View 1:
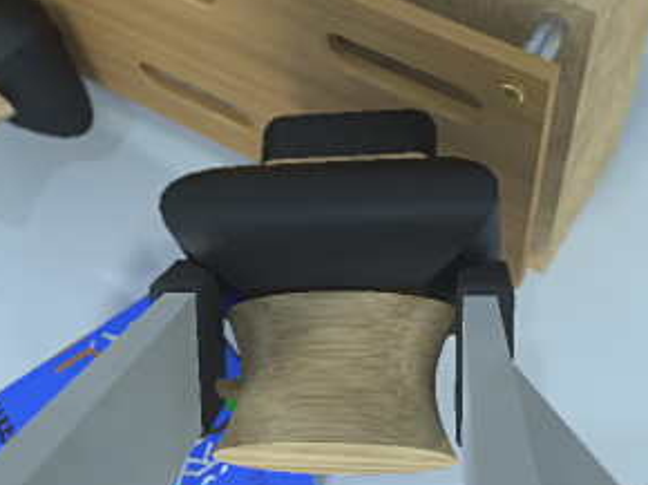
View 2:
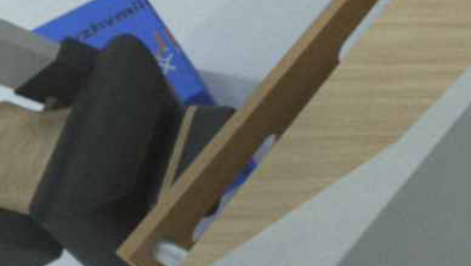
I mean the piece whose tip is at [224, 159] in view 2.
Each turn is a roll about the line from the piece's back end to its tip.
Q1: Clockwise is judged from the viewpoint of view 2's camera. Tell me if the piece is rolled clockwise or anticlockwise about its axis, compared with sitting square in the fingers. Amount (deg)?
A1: 4° clockwise
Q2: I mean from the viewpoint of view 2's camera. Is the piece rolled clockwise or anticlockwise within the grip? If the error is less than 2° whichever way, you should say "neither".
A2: Clockwise
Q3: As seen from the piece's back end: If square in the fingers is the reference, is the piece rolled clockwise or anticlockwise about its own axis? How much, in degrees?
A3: 4° anticlockwise
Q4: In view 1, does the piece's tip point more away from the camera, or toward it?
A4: Away
